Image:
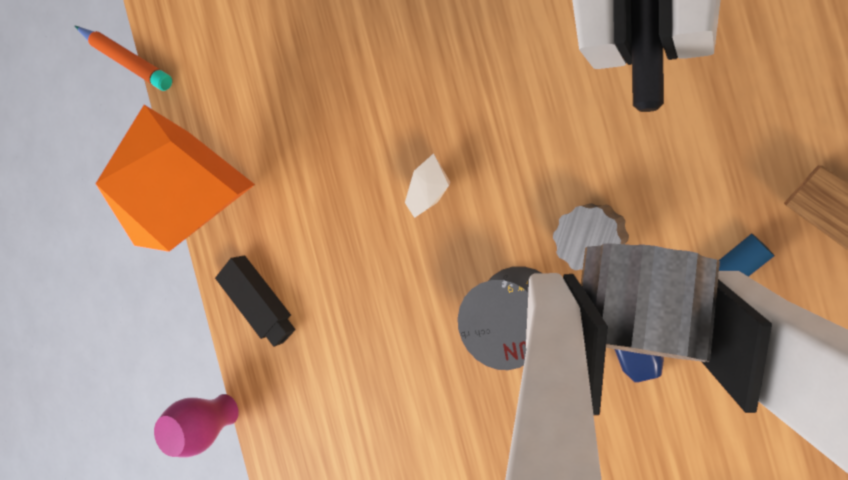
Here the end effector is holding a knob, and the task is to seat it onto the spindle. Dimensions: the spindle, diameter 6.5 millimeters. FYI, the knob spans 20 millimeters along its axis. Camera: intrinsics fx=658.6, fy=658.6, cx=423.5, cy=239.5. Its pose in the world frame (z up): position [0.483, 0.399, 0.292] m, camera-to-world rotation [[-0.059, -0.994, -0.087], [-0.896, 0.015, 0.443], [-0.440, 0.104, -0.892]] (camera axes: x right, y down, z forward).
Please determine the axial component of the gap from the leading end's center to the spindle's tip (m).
0.032 m
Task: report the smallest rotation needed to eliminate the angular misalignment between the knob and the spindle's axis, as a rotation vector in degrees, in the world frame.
[1, -12, 5]
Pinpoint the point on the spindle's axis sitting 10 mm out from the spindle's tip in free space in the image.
[648, 156]
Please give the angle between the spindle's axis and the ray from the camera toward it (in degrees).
79°
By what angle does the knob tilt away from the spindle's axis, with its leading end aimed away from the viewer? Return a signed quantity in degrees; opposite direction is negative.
11
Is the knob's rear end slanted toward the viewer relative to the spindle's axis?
Yes
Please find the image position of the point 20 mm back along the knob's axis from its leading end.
[639, 349]
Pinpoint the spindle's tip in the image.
[648, 110]
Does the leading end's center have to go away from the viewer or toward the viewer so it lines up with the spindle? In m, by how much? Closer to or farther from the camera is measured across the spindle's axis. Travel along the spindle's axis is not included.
0.000 m
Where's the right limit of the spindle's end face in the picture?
[657, 109]
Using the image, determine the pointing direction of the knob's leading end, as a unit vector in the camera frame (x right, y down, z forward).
[0.16, -0.98, 0.15]
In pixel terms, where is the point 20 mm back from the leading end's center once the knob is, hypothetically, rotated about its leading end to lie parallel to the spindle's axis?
[651, 349]
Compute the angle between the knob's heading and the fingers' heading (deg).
64°
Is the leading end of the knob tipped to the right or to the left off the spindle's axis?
Right
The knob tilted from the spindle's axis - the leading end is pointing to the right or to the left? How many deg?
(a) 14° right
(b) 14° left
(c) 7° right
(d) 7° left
c
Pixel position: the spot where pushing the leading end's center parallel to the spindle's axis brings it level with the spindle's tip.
[648, 110]
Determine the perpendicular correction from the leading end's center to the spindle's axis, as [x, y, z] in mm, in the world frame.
[0.0, 0.0, 0.0]
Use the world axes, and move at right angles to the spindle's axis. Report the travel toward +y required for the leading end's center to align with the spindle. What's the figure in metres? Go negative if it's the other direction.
0.000
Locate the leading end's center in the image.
[650, 257]
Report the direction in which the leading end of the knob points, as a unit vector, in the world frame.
[0.95, -0.09, -0.30]
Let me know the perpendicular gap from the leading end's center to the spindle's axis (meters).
0.000 m
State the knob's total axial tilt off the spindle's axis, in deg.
13°
